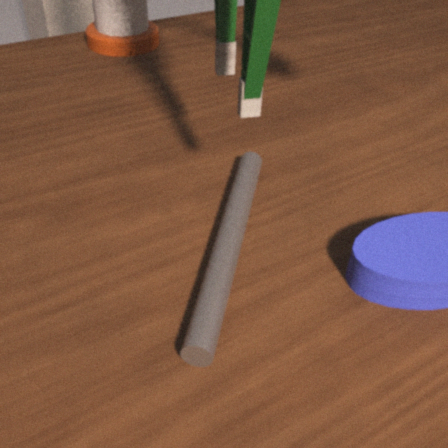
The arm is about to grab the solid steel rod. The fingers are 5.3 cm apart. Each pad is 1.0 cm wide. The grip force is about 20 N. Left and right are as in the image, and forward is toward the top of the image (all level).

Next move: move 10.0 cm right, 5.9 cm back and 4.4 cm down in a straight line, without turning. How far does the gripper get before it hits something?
All the way
